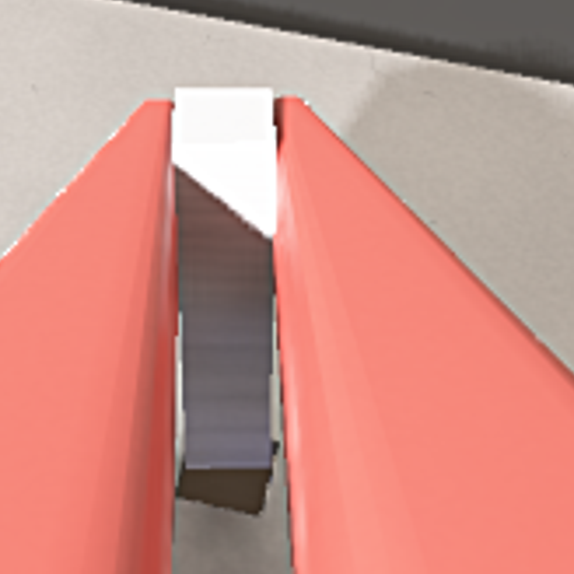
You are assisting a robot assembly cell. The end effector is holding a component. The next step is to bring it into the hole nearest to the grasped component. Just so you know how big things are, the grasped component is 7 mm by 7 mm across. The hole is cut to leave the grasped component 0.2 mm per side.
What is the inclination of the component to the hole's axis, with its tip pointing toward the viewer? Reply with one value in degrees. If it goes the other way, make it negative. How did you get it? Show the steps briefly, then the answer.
Tip at (227, 437)
30 mm back along its center line: (223, 138)
If it were straight, that would be at (250, 186)
The difference has a component of 50.6 px away from the viewer
At about 9.92 px/mm, that's 50.6 / 9.92 = 5.1 mm
Its rear end leans asin(5.1 / 30) = 10° that way, so its tip points toward the viewer
Answer: 10
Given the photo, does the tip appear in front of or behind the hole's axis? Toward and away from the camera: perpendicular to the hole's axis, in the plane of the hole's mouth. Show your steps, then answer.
Tip at (227, 437), hole at (226, 468)
Gap along the axis ≈ 2.9 mm
Pushed straight in, it lands at (225, 456)
Its miss has a component of 11.6 px away from the viewer
Scale that way ≈ 9.87 px/mm
Offset = 11.6 / 9.87 = 1.2 mm
Answer: behind
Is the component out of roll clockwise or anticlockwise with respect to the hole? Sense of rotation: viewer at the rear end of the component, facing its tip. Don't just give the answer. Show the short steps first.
Across its tip, its midline runs from (185, 437) to (269, 436)
Matched to the hole, that would run from (186, 430) to (268, 443)
So it's rolled about 14° anticlockwise
Answer: anticlockwise
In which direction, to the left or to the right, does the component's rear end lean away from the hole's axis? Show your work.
Tip at (227, 437)
30 mm back along its center line: (223, 138)
If it were straight, that would be at (250, 186)
The difference has a component of 32.0 px to the left
At about 14.15 px/mm, that's 32.0 / 14.15 = 2.3 mm
Its rear end leans asin(2.3 / 30) = 4° that way, so its tip points to the right
Answer: left
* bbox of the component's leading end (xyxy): [184, 407, 270, 468]
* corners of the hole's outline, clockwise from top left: (194, 424), (278, 442), (260, 515), (172, 495)
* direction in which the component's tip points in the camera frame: [0.01, 0.80, 0.59]
